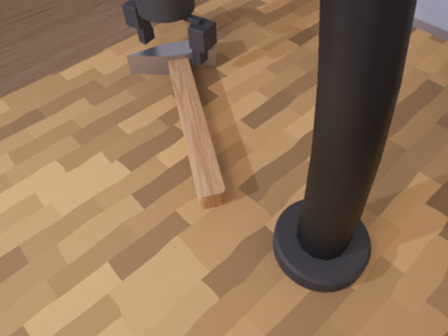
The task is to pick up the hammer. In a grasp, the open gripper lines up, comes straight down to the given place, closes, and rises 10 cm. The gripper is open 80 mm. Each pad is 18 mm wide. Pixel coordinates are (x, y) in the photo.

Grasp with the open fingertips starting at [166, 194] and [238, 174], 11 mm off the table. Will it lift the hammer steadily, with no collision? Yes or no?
No
